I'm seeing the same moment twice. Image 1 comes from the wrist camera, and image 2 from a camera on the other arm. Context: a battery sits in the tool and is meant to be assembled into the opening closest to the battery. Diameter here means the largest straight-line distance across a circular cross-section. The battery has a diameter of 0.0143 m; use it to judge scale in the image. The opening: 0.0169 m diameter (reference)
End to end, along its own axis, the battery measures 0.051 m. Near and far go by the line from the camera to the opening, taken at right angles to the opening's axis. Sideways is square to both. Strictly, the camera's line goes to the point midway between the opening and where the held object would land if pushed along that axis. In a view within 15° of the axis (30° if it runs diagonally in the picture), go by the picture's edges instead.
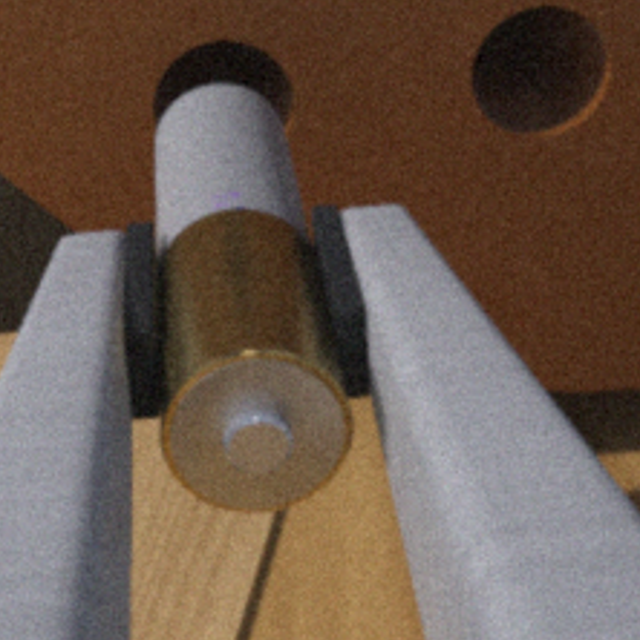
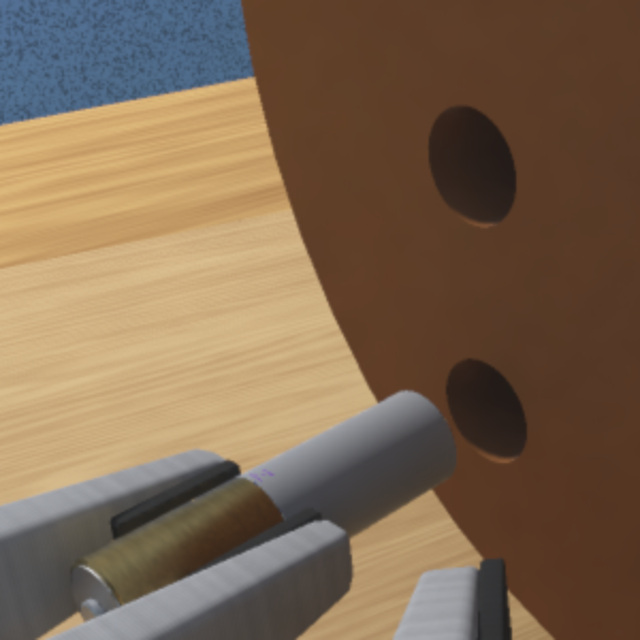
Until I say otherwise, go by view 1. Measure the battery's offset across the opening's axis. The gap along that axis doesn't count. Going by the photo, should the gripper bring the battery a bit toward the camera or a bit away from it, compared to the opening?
A bit away from the camera, 1 mm.
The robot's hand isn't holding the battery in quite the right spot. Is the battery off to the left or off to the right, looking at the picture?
It's off to the left.
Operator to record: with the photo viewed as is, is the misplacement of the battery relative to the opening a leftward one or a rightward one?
Leftward
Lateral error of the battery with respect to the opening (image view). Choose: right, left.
Left
